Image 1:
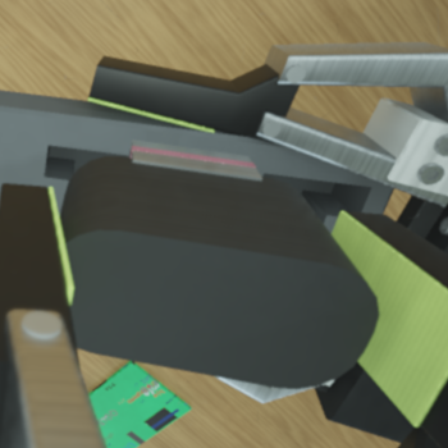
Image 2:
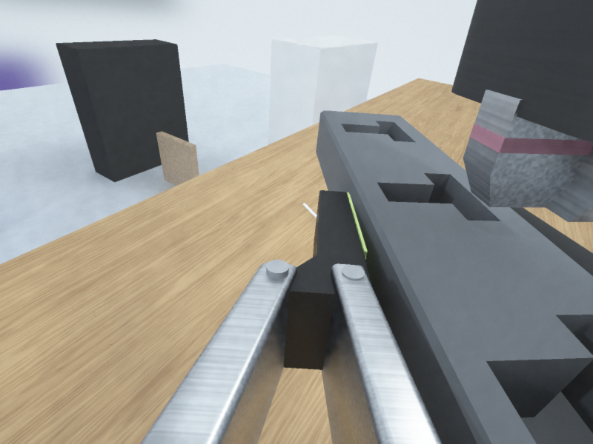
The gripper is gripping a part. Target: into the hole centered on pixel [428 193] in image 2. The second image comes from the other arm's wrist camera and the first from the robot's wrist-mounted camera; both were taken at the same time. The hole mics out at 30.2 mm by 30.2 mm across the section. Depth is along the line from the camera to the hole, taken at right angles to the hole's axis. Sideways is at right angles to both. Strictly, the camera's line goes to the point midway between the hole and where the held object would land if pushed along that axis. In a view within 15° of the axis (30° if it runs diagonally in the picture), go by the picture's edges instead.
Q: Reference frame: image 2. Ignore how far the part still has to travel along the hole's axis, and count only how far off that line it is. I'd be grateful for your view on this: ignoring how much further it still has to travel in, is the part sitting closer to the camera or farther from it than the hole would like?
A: closer
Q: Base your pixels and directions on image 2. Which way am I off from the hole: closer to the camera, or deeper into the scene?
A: Closer to the camera.
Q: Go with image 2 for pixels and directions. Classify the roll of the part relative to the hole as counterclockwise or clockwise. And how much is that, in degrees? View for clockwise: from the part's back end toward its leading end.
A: 0 degrees
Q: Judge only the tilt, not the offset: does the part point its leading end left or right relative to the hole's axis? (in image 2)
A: Right
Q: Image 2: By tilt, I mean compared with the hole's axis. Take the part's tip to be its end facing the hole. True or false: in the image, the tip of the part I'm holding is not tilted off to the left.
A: True
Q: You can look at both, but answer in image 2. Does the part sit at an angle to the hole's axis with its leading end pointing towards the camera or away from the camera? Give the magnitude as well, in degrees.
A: Towards, 1 degree
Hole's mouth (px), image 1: [90, 198]
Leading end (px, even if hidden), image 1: [173, 188]
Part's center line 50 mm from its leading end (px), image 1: [194, 282]
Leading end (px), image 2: [519, 199]
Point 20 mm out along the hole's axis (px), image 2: [450, 130]
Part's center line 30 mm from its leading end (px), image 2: [582, 64]
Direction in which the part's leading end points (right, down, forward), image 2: [-0.06, 0.85, 0.52]
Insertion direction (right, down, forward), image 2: [-0.09, 0.83, 0.55]
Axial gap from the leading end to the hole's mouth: 10.6 mm
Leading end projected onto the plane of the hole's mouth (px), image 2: [500, 234]
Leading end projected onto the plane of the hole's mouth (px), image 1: [168, 175]
